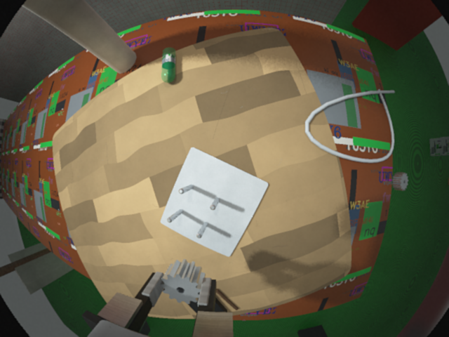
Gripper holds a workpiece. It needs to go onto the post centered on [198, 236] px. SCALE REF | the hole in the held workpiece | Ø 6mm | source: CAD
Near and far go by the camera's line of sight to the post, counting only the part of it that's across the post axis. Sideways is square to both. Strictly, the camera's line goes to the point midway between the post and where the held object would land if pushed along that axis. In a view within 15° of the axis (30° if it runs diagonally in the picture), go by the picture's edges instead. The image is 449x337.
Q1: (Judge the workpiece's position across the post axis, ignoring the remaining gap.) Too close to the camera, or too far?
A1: Too far.
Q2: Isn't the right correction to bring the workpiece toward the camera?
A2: Yes
